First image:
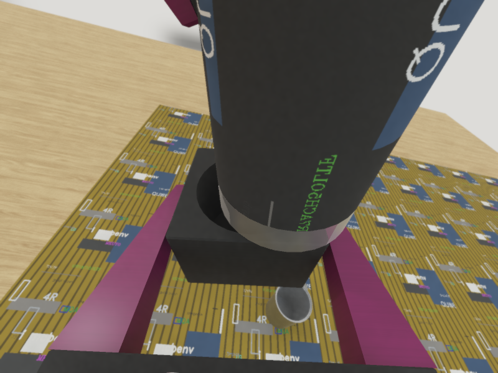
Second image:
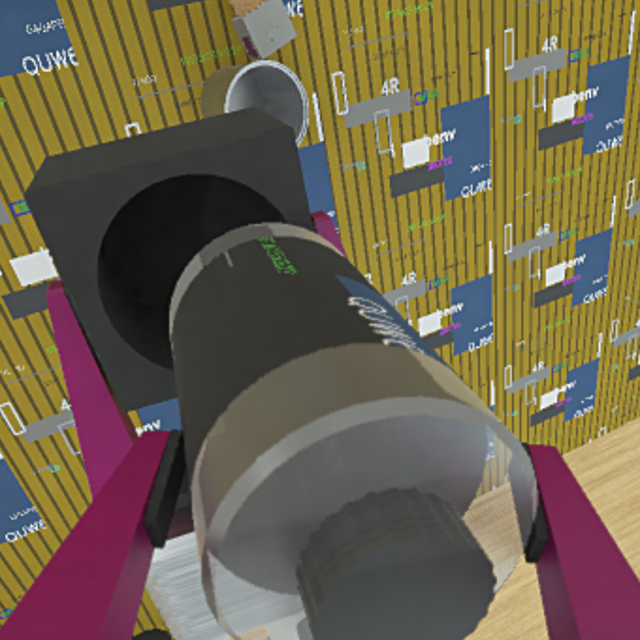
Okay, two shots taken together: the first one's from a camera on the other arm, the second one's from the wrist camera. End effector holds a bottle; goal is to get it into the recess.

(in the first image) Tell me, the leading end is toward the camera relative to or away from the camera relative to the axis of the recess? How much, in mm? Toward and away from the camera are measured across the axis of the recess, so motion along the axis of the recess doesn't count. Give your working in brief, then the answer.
The first image: leading end at (282, 196), recess at (251, 186)
The second image: leading end at (269, 322), recess at (205, 283)
Let g be the gap along the axis, d the offset away from the first image's camera, and s the offset to the right in the first image
s ≈ 16.6 mm
In the first image it looks -3.9 mm out along the axis: 0.7 g + 0.71 d - 0.07 s = -3.9
In the second image it looks 16.3 mm out along the axis: 0.33 g - 0.94 d + 0.12 s = 16.3
Solving: g = 8.5 mm, d = -12.2 mm
Answer: toward, 12.2 mm
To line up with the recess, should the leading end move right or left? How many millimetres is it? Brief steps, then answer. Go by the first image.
Leading end at (282, 196), recess at (251, 186)
Gap along the axis ≈ 8.5 mm
Pushed straight in, it lands at (280, 207)
Its miss has a component of 30.8 px right
Scale that way ≈ 1.86 px/mm
Offset = 30.8 / 1.86 = 16.6 mm
Answer: left, 16.6 mm
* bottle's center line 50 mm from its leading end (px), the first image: (303, 89)
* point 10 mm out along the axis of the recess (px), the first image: (252, 173)
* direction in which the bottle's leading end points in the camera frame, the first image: [-0.02, 0.71, 0.71]
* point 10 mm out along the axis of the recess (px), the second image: (209, 294)
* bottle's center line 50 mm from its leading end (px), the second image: (306, 398)
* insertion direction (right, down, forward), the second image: [-0.28, -0.54, 0.79]
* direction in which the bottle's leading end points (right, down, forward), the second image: [-0.27, -0.54, 0.80]
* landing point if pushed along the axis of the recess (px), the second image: (264, 312)
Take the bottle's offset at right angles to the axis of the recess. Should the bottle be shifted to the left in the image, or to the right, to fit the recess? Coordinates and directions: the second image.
It should be shifted to the left.
